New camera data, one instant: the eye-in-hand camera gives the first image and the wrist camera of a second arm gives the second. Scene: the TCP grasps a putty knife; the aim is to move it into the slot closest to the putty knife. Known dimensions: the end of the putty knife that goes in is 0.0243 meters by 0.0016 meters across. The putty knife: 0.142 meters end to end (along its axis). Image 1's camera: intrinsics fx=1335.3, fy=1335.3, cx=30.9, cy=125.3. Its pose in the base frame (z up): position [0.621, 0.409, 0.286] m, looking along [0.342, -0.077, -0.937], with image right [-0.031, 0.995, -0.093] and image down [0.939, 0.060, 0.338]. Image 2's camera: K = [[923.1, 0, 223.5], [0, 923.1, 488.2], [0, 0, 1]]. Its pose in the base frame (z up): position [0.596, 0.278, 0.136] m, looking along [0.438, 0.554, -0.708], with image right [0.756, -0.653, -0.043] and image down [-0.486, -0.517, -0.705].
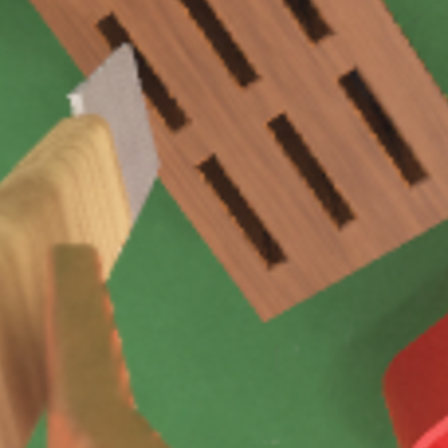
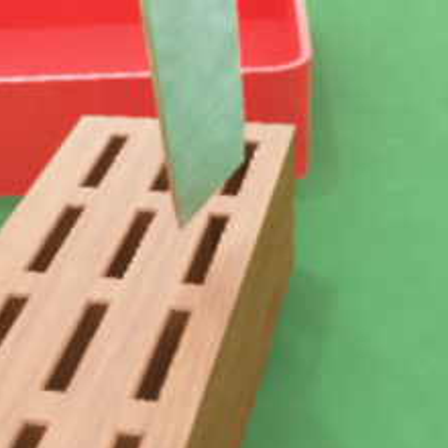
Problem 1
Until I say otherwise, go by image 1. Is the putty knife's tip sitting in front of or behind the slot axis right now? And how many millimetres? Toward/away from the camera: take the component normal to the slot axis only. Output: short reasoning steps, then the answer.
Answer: Image 1: tip at [142, 104], slot at [142, 74]
Image 2: tip at [212, 193], slot at [206, 246]
Let g be the gap along the axis, d the offset away from image 1's camera, and s the offset to the right in image 1
s ≈ 0.3 mm
In image 1 it looks 5.6 mm out along the axis: 0.3 g + 0.95 d = 5.6
In image 2 it looks 10.0 mm out along the axis: 0.86 g + 0.32 d + 0.39 s = 10.0
Solving: g = 10.5 mm, d = 2.6 mm
Answer: 2.6 mm behind

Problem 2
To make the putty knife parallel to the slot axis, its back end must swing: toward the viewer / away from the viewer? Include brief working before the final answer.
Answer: Tip at [142, 104]
50 mm back along its center line: [104, 160]
If it were straight, that would be at [137, 210]
The difference has a component of 45.7 px toward the viewer
At about 6.1 px/mm, that's 45.7 / 6.1 = 7.5 mm
Its back end leans asin(7.5 / 50) = 9° that way, so its tip points away from the viewer
Answer: away

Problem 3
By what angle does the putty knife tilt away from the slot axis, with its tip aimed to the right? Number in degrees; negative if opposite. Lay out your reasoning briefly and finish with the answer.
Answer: Tip at [142, 104]
50 mm back along its center line: [104, 160]
If it were straight, that would be at [137, 210]
The difference has a component of 35.5 px to the left
At about 6.61 px/mm, that's 35.5 / 6.61 = 5.4 mm
Its back end leans asin(5.4 / 50) = 6° that way, so its tip points to the right
Answer: 6

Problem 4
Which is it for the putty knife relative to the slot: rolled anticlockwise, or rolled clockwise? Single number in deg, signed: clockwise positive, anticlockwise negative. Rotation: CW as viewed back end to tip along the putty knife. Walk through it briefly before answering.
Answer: Across its tip, its midline runs from [128, 43] to [157, 164]
Matched to the slot, that would run from [108, 52] to [177, 156]
So it's rolled about 20° clockwise
Answer: 20
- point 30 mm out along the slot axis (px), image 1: [140, 126]
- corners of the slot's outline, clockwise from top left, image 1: [95, 25], [111, 13], [189, 122], [172, 133]
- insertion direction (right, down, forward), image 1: [0.09, -0.34, 0.94]
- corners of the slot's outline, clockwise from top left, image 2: [211, 213], [229, 214], [201, 283], [182, 281]
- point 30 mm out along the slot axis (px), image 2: [197, 98]
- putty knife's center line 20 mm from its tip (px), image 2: [202, 100]
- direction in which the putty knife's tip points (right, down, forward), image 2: [0.08, 0.56, 0.82]
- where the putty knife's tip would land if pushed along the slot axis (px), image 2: [215, 241]
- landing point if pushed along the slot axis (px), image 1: [143, 87]

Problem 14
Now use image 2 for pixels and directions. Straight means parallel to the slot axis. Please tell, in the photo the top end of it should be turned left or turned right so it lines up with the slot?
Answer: right

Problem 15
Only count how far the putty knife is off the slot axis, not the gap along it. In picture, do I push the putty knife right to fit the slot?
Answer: No
